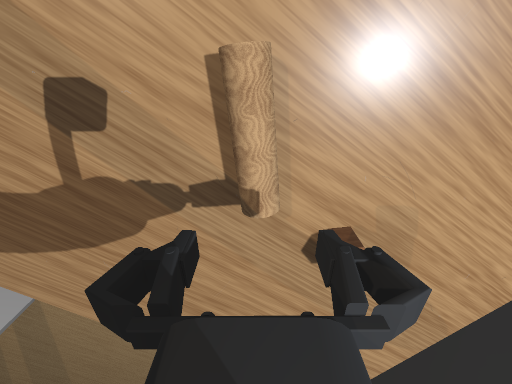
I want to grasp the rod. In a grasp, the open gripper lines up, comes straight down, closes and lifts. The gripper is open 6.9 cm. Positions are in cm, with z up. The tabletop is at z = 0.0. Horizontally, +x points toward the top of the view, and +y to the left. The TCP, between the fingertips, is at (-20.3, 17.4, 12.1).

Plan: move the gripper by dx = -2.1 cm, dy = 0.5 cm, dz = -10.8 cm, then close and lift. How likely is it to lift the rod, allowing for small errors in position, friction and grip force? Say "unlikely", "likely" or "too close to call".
likely
